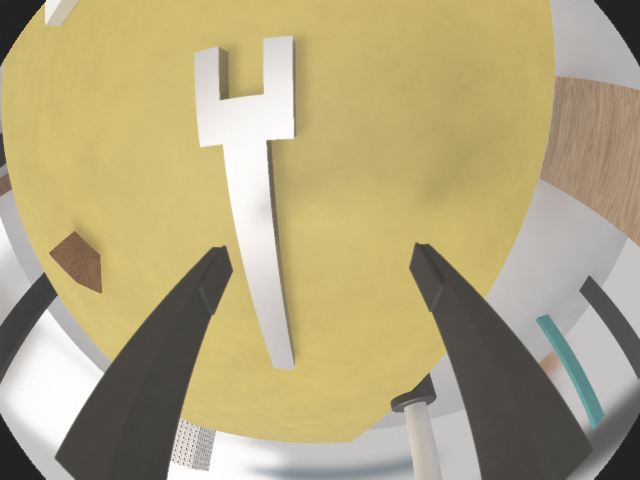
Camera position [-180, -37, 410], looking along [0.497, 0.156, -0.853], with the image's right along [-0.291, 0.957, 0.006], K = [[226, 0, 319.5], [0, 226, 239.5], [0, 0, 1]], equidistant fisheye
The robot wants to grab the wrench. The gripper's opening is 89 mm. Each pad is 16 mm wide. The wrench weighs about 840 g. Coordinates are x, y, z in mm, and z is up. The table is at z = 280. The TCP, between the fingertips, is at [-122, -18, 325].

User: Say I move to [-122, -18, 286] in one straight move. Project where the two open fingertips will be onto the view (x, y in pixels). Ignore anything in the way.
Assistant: [249, 222] and [390, 219]

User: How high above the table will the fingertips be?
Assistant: 6 mm

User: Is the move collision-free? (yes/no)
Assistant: no

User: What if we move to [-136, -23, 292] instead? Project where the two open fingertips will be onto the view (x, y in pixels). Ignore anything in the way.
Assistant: [243, 203] and [396, 200]

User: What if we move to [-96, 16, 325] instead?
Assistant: [287, 308] and [435, 300]

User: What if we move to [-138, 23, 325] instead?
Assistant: [319, 252] and [481, 247]
